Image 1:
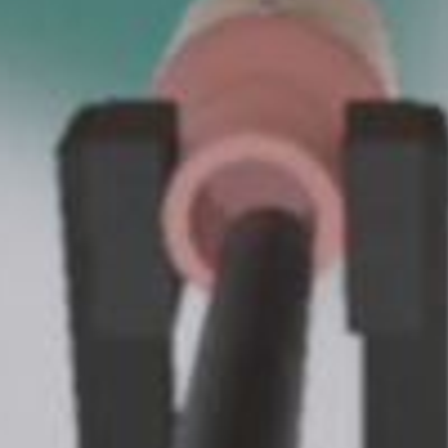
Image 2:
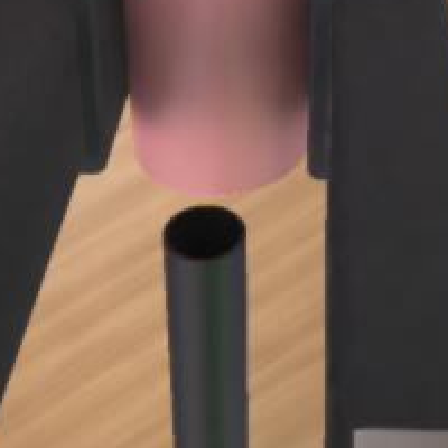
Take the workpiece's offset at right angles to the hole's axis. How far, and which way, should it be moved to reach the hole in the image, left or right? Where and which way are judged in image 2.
2.2 mm right
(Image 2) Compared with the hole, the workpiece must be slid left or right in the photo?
Right
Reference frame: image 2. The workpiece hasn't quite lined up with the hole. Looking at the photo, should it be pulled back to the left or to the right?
It should be pulled back to the right.
